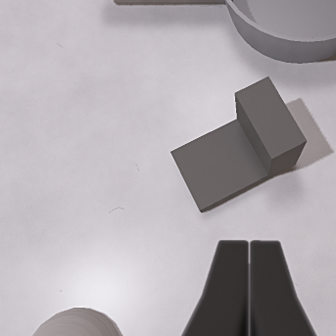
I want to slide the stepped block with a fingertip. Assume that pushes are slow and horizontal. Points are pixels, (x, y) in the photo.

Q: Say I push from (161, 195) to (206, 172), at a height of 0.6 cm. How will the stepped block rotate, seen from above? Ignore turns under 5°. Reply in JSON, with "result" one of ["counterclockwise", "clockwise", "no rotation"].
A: {"result": "no rotation"}
